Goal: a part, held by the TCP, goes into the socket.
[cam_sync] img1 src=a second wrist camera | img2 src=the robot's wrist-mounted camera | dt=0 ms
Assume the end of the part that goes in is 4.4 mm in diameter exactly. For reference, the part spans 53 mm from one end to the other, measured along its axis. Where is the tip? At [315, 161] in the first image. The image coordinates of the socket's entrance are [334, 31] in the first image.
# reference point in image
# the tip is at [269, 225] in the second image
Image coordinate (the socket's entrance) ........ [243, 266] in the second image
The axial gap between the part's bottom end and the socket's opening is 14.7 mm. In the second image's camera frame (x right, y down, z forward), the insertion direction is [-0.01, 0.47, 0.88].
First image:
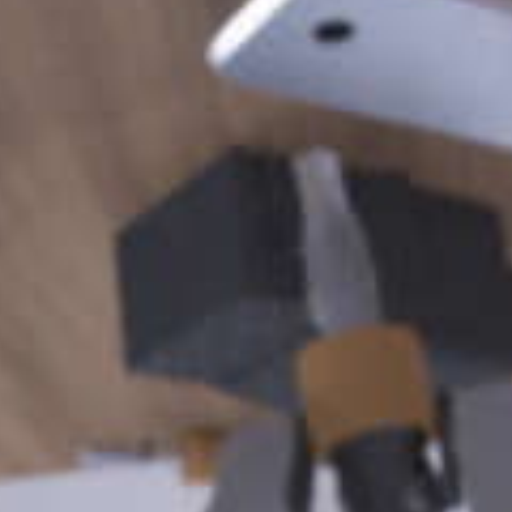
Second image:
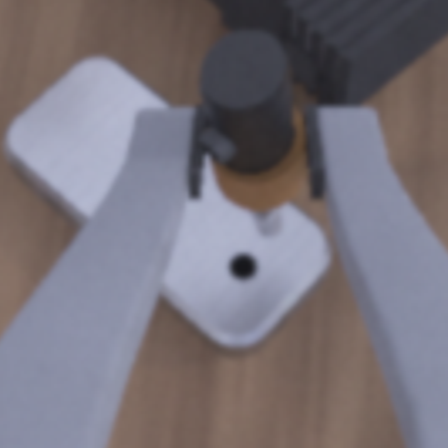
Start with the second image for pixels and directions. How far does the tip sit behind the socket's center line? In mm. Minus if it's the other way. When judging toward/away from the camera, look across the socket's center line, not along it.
1
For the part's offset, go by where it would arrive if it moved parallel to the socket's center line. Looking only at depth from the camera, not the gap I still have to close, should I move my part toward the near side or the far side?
Toward the near side.
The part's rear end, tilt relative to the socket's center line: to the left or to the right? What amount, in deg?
4° left
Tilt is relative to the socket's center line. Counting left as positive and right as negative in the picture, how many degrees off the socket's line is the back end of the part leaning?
4°
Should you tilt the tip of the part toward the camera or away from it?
toward
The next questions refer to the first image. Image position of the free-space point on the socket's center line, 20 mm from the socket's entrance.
[357, 194]
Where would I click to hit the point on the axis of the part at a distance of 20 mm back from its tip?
[350, 323]
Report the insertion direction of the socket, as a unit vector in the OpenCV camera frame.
[-0.13, -0.95, 0.28]
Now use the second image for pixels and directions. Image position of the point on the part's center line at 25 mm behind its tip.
[259, 163]
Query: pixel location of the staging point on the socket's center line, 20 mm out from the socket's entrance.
[243, 217]
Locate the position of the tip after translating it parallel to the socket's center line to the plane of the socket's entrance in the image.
[267, 260]
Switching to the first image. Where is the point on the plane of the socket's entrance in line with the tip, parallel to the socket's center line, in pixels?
[299, 43]
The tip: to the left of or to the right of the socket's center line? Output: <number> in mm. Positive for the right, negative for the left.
-4
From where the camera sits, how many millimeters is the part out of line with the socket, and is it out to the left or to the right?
4 mm, to the left
